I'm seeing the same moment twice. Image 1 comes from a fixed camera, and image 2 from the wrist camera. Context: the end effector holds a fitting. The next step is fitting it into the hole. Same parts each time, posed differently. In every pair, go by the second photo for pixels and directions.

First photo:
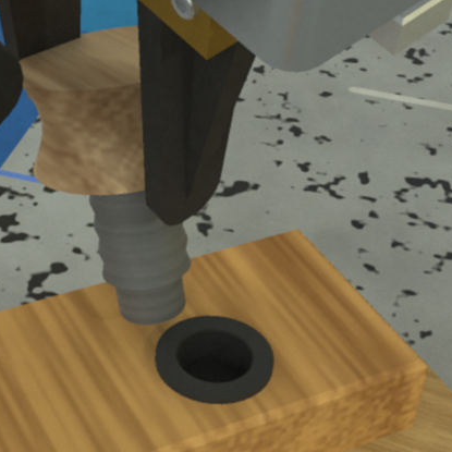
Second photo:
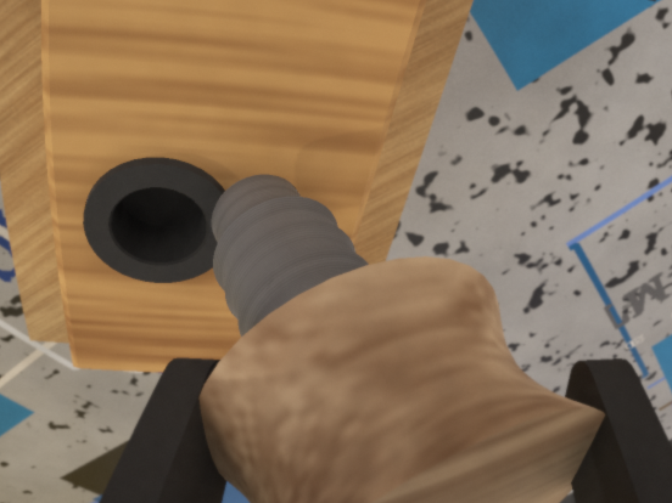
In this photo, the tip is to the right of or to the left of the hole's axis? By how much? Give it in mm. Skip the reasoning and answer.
15.5 mm right

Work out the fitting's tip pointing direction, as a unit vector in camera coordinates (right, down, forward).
[-0.45, -0.57, 0.68]

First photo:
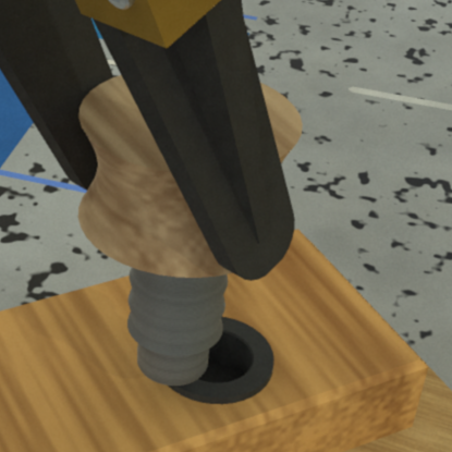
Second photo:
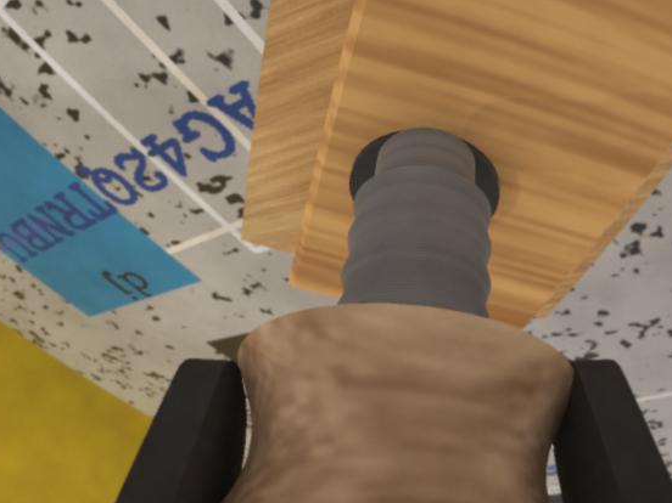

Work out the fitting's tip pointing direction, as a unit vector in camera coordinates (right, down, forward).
[0.11, -0.78, 0.61]
